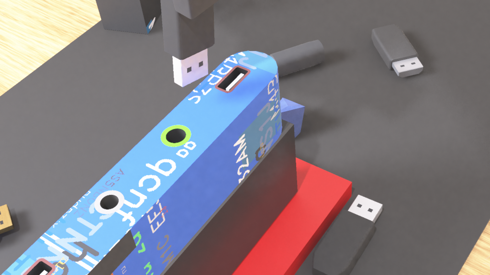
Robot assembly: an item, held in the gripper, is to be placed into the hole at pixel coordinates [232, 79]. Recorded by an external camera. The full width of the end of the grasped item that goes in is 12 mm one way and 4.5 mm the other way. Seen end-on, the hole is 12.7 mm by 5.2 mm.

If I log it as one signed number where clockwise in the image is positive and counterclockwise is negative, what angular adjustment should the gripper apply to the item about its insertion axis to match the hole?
-10°

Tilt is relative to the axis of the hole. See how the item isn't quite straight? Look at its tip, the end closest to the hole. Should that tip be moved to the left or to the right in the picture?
Right

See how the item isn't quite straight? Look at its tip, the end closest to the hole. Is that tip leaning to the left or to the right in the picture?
Left

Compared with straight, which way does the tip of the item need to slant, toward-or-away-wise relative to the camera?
Away from the camera

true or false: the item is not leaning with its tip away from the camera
true

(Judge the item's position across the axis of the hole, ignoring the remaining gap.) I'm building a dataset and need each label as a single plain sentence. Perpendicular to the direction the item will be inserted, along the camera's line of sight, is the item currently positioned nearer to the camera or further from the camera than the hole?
It is positioned nearer to the camera.

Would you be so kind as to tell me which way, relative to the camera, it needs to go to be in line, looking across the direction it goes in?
Away from the camera

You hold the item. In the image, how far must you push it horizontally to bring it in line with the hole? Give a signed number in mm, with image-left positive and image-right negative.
-14.5 mm

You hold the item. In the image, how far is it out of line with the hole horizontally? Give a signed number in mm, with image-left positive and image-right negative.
+14.5 mm
